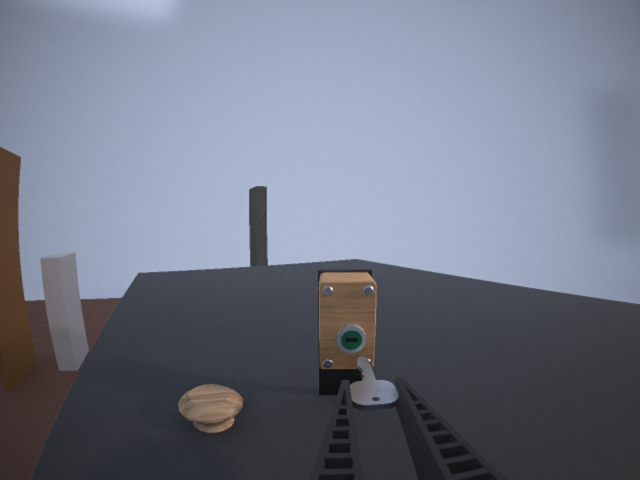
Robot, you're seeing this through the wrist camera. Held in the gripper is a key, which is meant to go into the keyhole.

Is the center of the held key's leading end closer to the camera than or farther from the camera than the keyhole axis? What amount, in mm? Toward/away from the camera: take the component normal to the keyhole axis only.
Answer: Farther, 13.0 mm
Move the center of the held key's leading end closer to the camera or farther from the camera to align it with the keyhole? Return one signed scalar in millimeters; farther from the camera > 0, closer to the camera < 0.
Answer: -13.0
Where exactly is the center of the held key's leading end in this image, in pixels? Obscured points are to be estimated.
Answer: [361, 358]
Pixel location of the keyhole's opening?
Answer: [351, 340]
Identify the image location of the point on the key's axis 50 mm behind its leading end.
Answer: [375, 401]
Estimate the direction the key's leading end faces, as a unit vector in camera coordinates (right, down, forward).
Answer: [-0.01, -0.06, 1.00]
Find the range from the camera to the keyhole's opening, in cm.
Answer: 19.4 cm
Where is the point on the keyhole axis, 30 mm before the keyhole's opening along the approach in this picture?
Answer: [355, 360]
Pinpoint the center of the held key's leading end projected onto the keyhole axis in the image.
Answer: [351, 341]
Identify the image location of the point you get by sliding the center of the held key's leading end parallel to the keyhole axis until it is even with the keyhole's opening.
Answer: [361, 357]
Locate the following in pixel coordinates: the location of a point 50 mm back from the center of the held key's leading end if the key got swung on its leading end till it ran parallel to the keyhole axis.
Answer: [371, 401]
